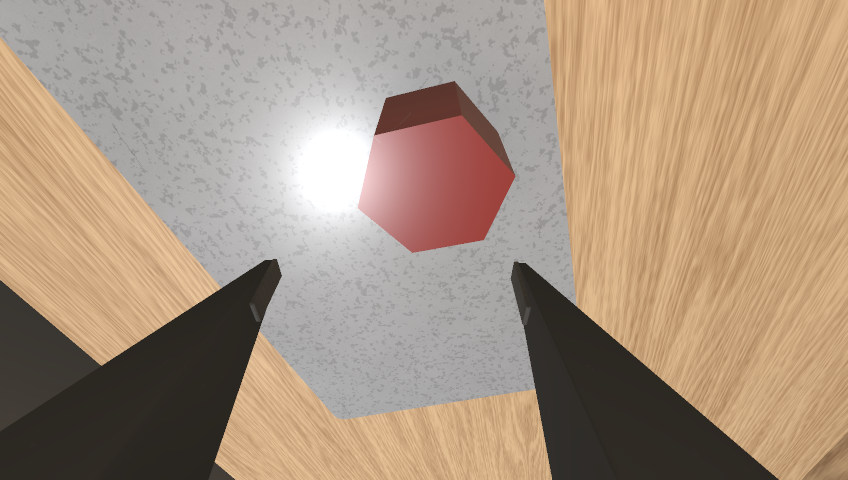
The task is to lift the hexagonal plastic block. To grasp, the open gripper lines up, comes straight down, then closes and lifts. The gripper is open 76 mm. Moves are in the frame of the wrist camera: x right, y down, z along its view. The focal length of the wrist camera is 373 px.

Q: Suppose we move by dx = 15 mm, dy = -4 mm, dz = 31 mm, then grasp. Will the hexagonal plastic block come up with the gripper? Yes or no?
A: No

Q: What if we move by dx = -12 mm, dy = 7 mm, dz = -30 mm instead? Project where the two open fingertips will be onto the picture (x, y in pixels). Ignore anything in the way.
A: (183, 305) and (490, 309)

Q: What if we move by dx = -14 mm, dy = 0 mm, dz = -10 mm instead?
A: (220, 269) and (471, 272)

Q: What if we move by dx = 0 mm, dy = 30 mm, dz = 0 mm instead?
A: (279, 359) and (512, 362)

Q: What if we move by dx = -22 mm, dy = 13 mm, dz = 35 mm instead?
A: (258, 291) and (439, 293)

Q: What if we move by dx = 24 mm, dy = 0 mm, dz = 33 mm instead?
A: (368, 261) and (551, 263)

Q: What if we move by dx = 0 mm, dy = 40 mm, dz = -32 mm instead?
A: (229, 442) and (543, 447)
